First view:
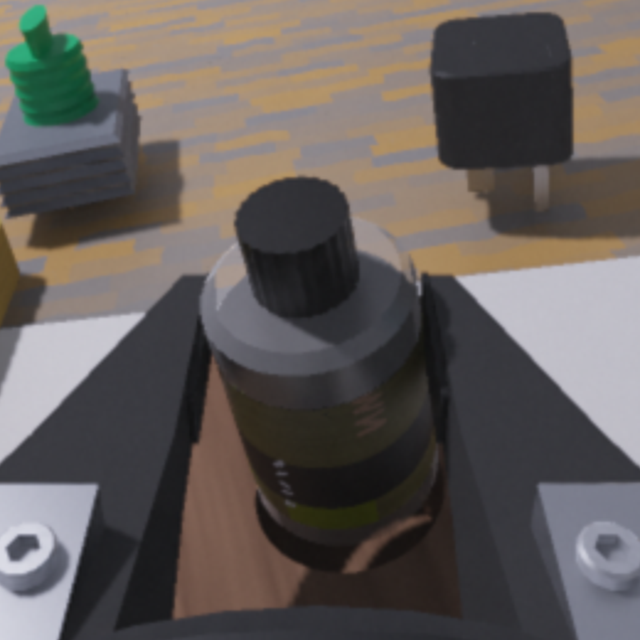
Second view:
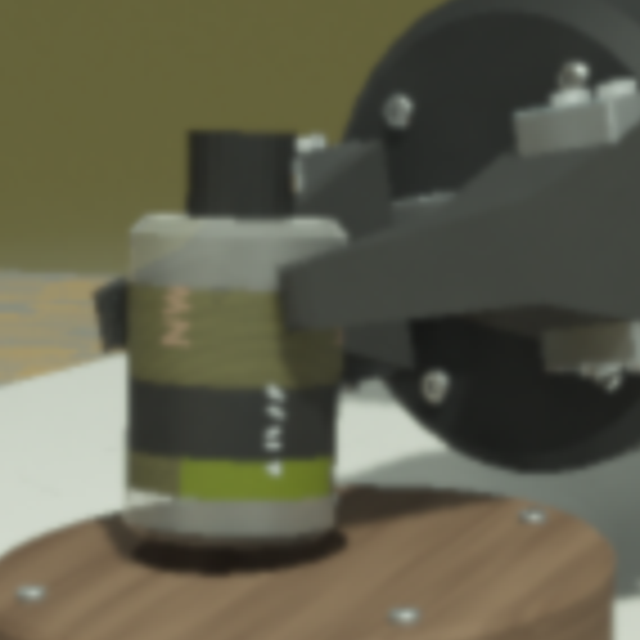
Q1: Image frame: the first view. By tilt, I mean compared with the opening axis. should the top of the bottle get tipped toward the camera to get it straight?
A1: no
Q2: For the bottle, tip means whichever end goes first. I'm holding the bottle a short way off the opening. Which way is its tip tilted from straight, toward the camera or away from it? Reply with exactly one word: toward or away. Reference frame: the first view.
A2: away
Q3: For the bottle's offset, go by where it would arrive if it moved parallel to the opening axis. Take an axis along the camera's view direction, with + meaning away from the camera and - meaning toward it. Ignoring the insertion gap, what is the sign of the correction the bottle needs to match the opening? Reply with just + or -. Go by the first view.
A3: -
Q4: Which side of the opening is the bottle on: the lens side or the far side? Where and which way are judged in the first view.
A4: the far side
